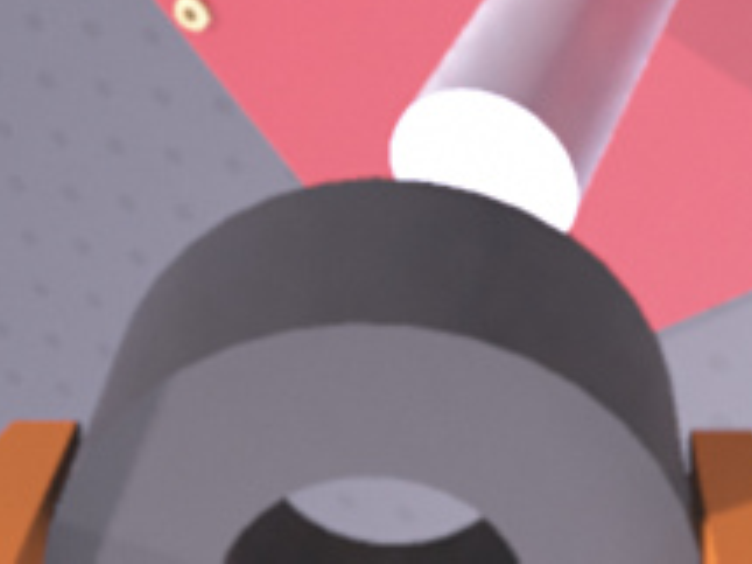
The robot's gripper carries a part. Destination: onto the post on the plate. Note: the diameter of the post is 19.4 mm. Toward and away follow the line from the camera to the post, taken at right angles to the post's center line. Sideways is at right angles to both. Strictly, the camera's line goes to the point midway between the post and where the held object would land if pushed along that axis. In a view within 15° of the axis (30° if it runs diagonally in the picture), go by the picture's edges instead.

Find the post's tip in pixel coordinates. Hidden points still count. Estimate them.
[482, 176]
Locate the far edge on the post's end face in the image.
[447, 239]
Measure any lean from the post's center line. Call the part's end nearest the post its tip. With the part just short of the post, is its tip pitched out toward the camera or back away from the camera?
Back away from the camera
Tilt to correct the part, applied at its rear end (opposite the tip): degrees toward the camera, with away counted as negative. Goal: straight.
-14.4°
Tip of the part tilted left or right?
Left
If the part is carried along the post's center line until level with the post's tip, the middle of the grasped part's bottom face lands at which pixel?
[534, 163]
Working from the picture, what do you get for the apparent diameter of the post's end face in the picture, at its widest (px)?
196
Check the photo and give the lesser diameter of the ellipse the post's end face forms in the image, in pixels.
148
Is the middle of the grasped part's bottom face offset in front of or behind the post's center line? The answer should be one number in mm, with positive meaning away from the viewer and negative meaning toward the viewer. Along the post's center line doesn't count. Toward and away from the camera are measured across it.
-5
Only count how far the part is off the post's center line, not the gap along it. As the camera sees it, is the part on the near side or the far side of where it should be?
the near side
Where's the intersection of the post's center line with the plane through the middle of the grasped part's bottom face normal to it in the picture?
[330, 437]
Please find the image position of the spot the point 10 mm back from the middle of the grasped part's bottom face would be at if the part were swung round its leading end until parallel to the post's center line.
[337, 530]
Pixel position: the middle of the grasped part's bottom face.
[392, 428]
